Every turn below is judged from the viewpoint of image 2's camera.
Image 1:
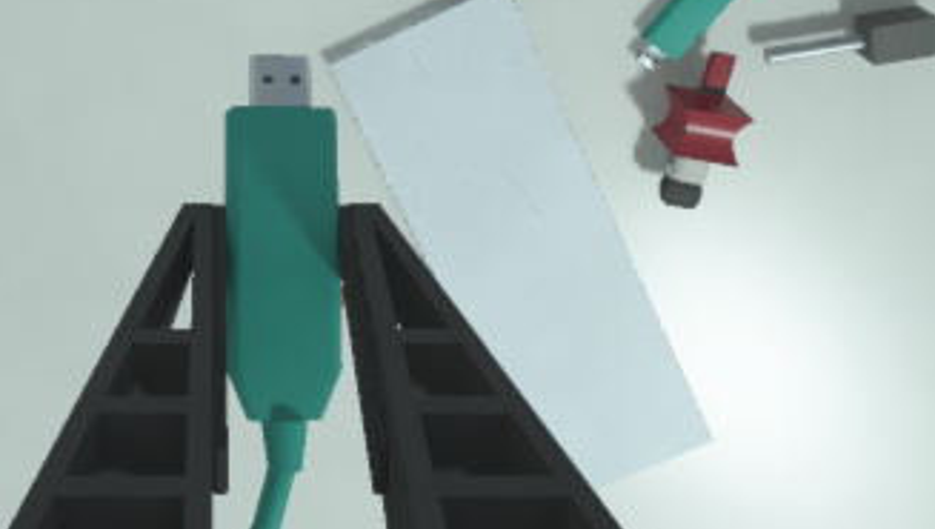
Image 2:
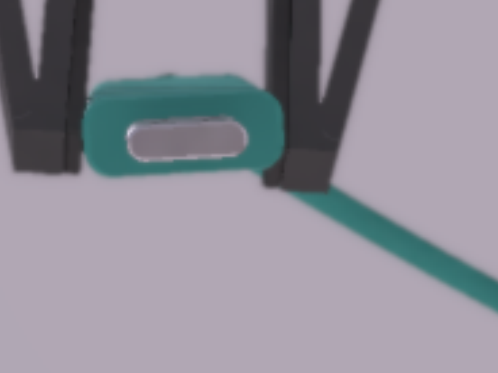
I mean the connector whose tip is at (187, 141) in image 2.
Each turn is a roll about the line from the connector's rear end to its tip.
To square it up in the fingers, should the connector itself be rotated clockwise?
Yes
